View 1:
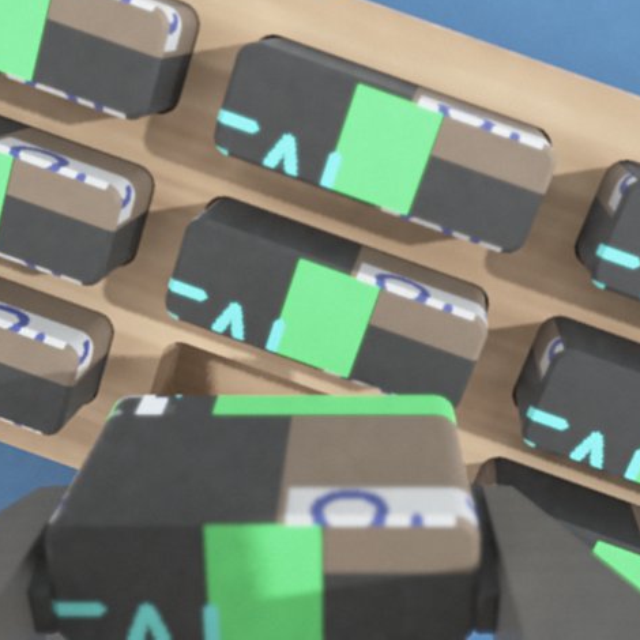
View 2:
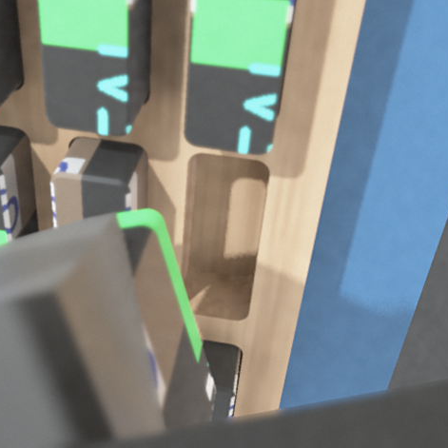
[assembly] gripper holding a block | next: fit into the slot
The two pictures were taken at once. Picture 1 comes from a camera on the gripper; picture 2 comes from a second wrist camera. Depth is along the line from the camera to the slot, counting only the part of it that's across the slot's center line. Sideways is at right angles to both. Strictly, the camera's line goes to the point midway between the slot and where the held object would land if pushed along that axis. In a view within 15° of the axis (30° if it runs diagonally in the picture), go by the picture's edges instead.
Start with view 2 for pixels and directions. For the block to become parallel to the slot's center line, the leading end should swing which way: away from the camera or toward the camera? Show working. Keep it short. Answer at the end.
If it were straight, the block would be seen about 47° from end-on
It's seen about 41° from end-on
Its back end leans 47 - 41 = 6° toward the camera, so its leading end points away from the camera
Answer: Toward
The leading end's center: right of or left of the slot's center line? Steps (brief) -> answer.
Leading end at (152,311), slot at (220,244)
Gap along the axis ≈ 19.3 mm
Pushed straight in, it lands at (175,233)
Its miss has a component of 46.4 px left
Scale that way ≈ 5.66 px/mm
Offset = 46.4 / 5.66 = 8.2 mm
Answer: Left
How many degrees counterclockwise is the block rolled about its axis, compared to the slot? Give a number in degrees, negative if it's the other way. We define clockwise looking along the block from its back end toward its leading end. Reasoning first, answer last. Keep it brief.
Across its leading end, its midline runs from (117,315) to (188,307)
Matched to the slot, that would run from (115,305) to (189,317)
So it's rolled about 19° counterclockwise
Answer: 19
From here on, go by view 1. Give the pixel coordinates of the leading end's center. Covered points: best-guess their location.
(284,446)
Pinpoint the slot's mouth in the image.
(286,430)
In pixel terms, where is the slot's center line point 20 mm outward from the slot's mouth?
(253,511)
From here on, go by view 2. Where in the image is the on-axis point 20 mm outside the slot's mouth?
(204,327)
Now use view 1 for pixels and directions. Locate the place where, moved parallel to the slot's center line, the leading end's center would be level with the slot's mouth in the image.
(311,377)
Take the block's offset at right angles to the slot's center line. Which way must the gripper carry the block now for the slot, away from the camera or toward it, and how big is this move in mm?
Away from the camera, 8.2 mm.
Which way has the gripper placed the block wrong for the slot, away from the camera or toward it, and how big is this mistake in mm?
Toward the camera, 8.2 mm.
